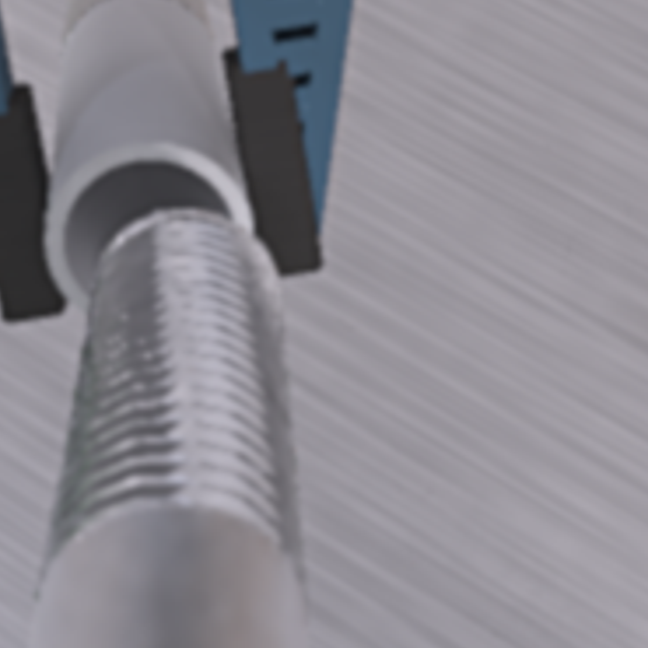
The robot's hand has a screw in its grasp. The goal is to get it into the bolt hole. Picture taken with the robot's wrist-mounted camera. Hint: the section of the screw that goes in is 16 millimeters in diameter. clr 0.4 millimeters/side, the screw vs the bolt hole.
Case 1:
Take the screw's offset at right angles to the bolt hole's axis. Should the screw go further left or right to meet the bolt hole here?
left
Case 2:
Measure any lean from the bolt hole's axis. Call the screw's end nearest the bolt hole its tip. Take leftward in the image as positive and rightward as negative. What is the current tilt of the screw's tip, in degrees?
-3°
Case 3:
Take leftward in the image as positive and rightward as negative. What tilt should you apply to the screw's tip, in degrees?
3°
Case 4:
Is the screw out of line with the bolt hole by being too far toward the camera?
Yes
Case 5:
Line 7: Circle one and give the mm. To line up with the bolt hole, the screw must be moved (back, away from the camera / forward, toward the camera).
Back, away from the camera, 4.5 mm
